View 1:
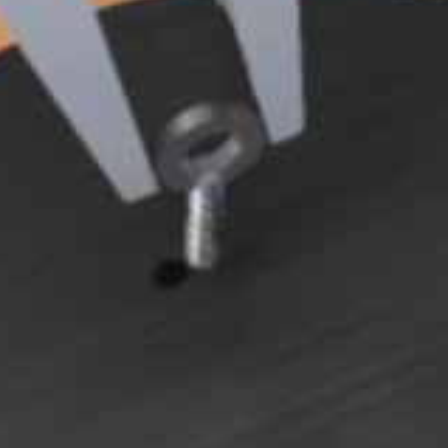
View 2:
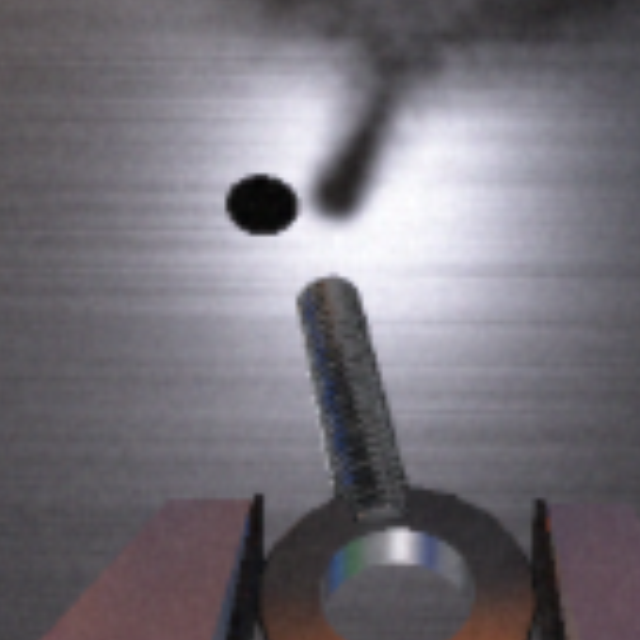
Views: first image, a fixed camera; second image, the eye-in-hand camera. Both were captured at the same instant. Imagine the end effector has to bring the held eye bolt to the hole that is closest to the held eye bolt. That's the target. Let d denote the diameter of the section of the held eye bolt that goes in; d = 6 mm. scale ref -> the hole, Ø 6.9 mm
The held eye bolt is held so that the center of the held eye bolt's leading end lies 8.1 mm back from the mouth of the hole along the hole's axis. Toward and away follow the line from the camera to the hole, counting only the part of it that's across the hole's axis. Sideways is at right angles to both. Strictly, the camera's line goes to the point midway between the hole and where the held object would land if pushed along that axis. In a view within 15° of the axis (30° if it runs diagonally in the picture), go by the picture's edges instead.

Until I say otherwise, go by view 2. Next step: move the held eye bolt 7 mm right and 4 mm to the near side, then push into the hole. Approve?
No. That move goes the wrong way. Swing the held eye bolt's tail end 12 deg left, pivoting on its tip. Move the held eye bolt 7 mm left and 4 mm to the near side. Then push it straight in.
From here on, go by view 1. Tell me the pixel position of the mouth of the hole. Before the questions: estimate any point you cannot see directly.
(170, 273)
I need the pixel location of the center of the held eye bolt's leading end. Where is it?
(202, 255)
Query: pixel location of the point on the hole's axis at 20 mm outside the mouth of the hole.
(148, 215)
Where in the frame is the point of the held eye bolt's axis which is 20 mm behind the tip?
(205, 192)
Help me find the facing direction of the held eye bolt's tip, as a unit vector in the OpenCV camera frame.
[-0.12, 0.62, 0.78]
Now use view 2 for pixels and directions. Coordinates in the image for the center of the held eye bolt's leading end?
(327, 300)
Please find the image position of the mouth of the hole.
(262, 205)
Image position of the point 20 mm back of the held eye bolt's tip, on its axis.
(364, 465)
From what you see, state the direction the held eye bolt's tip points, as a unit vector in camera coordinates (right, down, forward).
[-0.21, -0.51, 0.84]
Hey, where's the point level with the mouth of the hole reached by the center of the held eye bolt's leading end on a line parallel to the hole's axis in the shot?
(332, 247)
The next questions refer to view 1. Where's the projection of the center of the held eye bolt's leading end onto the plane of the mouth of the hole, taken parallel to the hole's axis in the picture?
(210, 278)
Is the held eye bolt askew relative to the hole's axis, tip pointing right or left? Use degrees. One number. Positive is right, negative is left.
-12
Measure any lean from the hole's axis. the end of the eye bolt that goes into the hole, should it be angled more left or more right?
right
